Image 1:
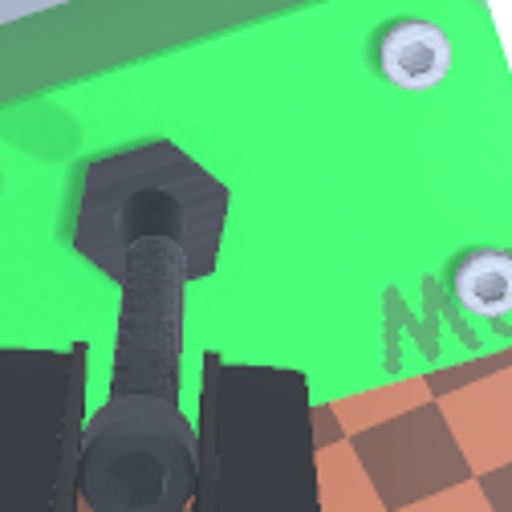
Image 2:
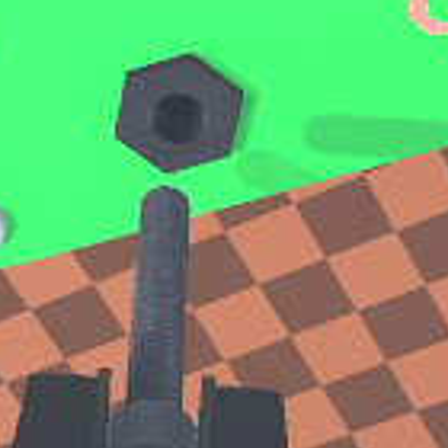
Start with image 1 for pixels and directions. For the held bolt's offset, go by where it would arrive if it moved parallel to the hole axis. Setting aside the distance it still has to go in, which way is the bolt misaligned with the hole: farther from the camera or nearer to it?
Nearer
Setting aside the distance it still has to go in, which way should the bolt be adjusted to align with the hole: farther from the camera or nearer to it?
Farther
